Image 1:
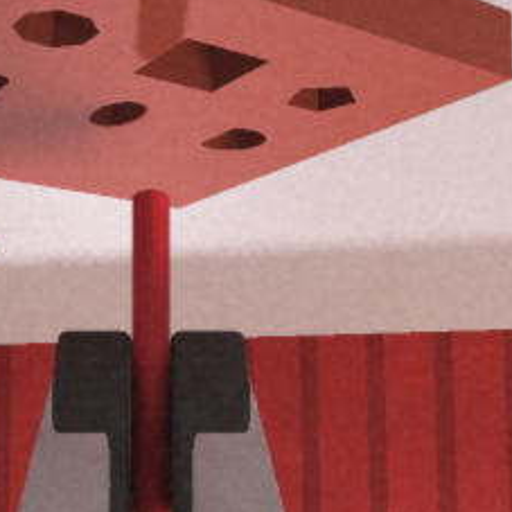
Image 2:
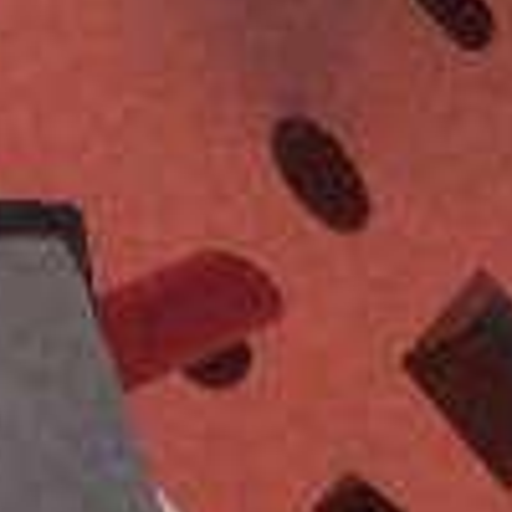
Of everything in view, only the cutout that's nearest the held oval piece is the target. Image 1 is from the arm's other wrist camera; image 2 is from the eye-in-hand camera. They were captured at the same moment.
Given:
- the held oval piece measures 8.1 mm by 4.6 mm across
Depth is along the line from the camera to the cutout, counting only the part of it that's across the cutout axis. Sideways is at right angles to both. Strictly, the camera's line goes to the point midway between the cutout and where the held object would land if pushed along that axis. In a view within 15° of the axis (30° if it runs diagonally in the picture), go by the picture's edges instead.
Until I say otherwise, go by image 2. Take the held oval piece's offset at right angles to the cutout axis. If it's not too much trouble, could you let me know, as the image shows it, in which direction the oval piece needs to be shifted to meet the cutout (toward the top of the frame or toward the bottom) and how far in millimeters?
Toward the top of the frame, 4.6 mm
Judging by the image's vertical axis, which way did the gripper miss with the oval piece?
Down
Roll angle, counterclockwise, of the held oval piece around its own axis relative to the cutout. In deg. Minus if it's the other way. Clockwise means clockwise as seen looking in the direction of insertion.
+32.5
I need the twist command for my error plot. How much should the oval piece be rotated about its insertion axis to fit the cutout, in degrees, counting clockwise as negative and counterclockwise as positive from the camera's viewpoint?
-32.5°
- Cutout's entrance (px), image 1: (117,114)
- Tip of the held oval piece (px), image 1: (151,198)
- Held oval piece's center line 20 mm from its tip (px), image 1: (151,366)
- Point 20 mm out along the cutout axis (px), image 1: (117,276)
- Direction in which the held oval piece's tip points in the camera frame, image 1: [0.00, -0.99, 0.11]
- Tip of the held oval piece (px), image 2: (235,288)
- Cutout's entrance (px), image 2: (319,174)
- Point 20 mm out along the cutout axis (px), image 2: (116,256)
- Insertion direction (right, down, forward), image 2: [0.72, -0.12, 0.69]
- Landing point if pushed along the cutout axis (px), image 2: (342,241)
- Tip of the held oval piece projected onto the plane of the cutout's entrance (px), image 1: (151,108)
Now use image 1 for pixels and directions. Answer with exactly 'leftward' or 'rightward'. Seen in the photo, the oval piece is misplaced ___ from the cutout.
rightward
